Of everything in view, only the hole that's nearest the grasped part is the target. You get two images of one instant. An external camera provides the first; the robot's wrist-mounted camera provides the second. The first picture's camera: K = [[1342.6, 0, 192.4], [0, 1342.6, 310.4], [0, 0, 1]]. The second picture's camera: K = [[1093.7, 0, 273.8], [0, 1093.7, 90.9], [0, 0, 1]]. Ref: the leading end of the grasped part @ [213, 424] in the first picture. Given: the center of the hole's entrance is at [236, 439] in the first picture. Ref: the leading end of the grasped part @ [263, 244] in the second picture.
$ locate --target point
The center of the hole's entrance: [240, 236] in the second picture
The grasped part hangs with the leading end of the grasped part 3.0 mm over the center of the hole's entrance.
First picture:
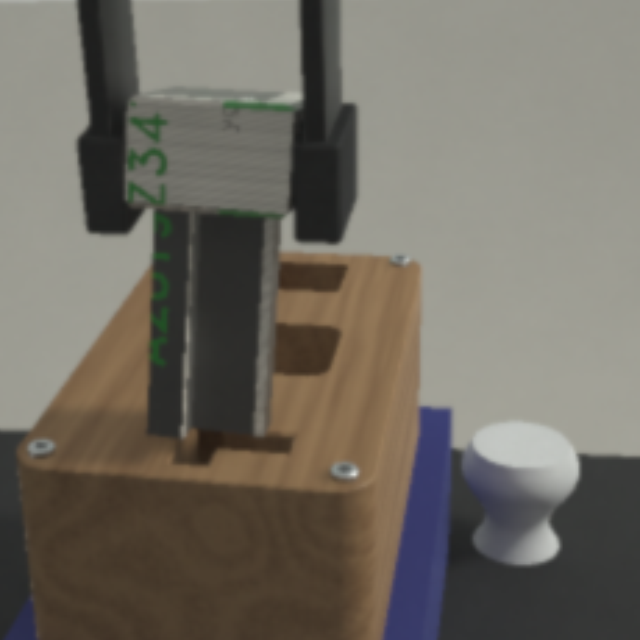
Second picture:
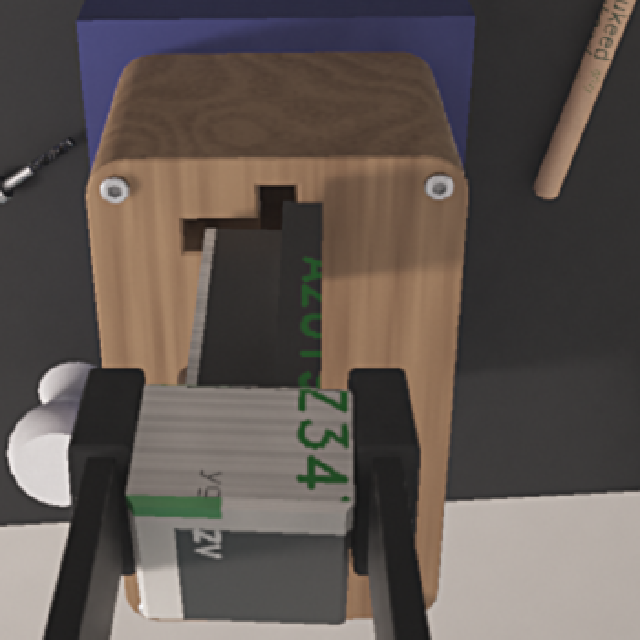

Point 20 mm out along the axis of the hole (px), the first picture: [232, 343]
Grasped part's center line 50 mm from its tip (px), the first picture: [225, 160]
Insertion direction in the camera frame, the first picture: [0.05, 0.92, 0.39]
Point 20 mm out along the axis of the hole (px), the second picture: [237, 303]
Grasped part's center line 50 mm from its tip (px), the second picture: [246, 491]
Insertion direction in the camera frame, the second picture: [0.00, -0.43, 0.90]
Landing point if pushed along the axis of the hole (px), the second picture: [263, 234]
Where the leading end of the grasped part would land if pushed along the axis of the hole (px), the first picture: [214, 438]

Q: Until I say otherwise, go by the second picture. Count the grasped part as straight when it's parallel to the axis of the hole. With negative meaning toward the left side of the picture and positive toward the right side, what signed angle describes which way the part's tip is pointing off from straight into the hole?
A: +2°

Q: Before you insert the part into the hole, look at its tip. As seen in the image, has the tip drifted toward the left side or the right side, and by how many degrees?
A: The right side, 2 degrees

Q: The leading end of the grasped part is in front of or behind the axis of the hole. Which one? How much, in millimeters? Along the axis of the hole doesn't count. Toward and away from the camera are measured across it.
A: In front, 0.4 mm

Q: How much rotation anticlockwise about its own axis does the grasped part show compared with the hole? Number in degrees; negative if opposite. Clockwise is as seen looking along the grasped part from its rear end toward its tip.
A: -1

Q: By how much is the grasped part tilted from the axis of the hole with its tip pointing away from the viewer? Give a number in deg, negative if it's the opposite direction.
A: -10

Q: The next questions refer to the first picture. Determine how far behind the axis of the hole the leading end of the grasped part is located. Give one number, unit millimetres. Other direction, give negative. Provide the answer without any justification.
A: 0.7

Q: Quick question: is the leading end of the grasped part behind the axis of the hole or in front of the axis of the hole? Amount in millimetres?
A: Behind, 0.7 mm
